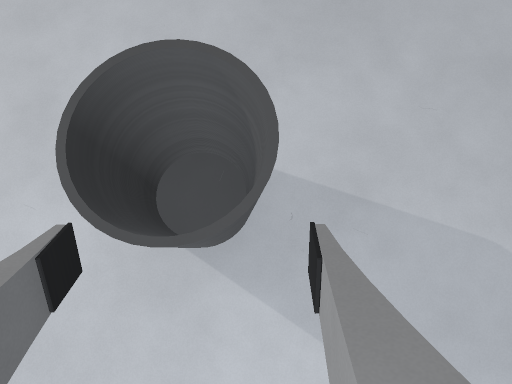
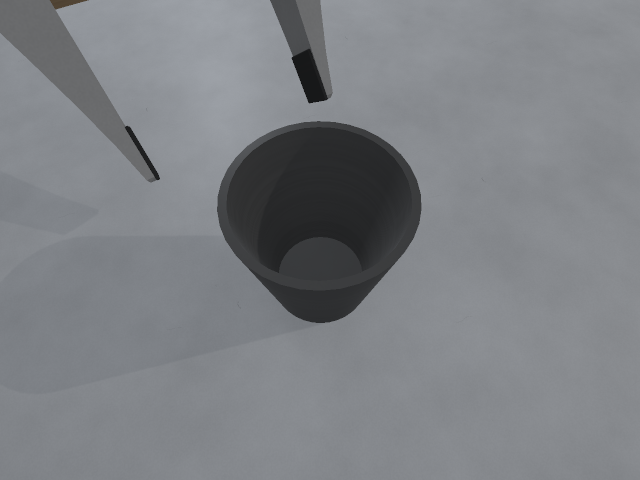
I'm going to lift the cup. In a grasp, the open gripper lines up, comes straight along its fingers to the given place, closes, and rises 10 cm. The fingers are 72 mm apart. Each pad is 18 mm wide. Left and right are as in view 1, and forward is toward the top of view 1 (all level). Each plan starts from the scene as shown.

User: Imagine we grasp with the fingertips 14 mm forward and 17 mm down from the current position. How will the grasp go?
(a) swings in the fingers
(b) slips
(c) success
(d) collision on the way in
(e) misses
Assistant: d

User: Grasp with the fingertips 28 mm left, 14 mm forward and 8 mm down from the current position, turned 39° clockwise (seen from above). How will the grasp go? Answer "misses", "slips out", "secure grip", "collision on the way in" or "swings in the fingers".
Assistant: slips out

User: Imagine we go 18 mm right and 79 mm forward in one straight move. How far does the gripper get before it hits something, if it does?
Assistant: About 13 mm

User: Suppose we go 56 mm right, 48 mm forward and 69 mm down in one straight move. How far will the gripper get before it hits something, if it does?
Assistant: About 9 mm

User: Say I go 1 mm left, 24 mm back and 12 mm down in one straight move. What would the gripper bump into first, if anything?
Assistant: Nothing

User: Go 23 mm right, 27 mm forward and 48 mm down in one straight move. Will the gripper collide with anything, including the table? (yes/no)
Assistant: yes
